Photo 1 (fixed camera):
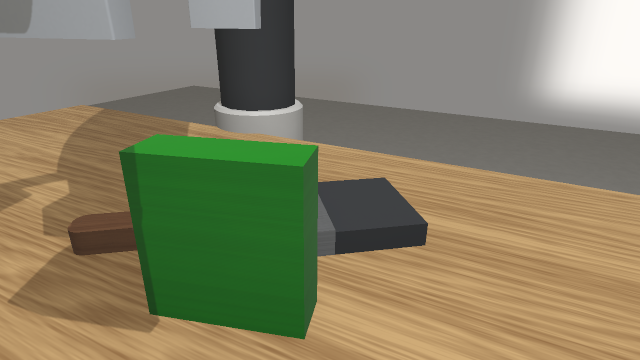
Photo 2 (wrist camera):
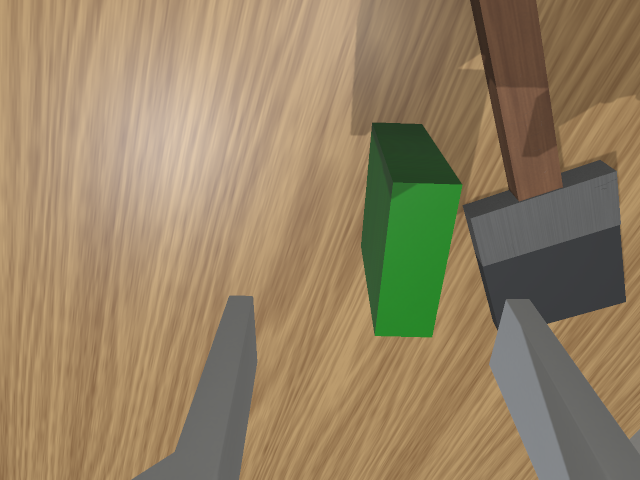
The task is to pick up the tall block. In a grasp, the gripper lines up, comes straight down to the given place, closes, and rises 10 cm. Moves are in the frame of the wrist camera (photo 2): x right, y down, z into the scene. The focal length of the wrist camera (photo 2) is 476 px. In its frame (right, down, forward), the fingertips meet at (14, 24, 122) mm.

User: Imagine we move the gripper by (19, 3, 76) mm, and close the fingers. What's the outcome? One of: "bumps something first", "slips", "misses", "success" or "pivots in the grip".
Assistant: success

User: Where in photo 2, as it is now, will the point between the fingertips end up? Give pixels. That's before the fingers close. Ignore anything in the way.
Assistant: (399, 305)

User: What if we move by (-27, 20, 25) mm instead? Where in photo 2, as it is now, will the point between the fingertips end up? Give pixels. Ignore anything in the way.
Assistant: (279, 381)

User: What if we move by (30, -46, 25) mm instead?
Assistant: (465, 168)

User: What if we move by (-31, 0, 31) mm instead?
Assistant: (269, 313)

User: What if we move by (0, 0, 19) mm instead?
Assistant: (368, 319)
